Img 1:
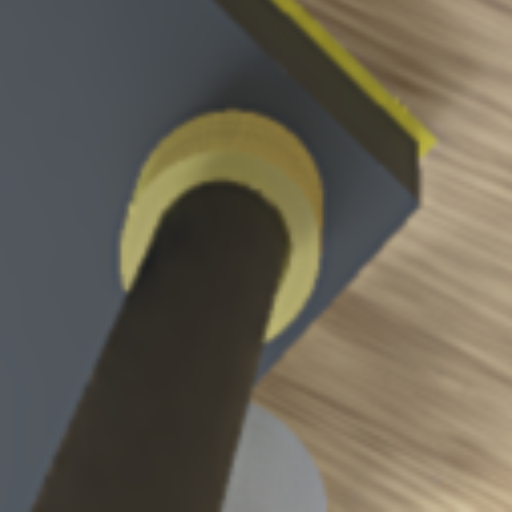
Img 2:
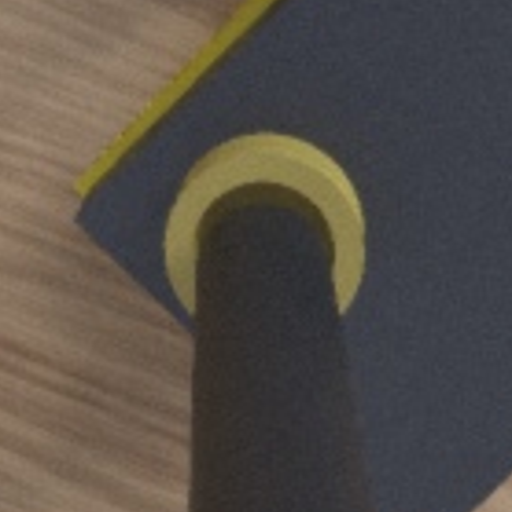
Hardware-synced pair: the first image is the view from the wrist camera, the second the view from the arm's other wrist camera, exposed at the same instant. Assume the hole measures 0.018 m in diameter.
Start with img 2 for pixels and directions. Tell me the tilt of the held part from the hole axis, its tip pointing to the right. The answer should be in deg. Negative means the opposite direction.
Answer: -4

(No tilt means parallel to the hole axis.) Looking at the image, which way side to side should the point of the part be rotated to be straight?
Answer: Right

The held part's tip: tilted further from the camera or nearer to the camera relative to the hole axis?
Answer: Nearer

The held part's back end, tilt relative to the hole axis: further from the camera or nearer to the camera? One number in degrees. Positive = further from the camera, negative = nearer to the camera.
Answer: +3

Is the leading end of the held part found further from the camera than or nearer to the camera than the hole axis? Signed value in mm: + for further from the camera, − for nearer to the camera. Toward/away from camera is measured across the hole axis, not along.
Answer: +1

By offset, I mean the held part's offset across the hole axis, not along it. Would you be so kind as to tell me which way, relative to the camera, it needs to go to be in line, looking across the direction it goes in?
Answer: Toward the camera
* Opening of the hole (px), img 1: [220, 252]
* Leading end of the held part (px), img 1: [218, 250]
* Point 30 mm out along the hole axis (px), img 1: [192, 403]
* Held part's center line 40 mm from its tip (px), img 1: [153, 439]
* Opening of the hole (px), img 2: [263, 251]
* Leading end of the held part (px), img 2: [263, 267]
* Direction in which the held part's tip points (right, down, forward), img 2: [0.04, -0.12, 0.99]
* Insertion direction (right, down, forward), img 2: [0.11, -0.06, 0.99]
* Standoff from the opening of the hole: 2 mm
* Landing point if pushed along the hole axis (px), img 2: [263, 262]
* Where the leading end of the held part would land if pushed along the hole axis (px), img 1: [220, 241]
